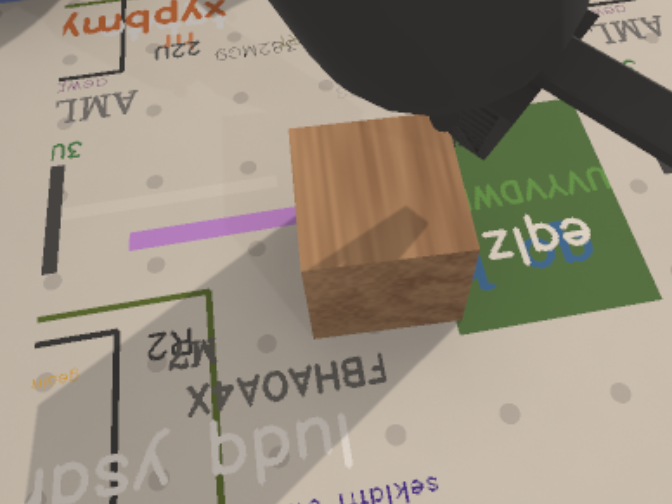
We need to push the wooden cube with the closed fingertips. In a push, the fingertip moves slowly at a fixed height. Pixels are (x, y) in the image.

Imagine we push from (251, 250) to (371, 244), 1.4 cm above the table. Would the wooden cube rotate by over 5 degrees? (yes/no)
no
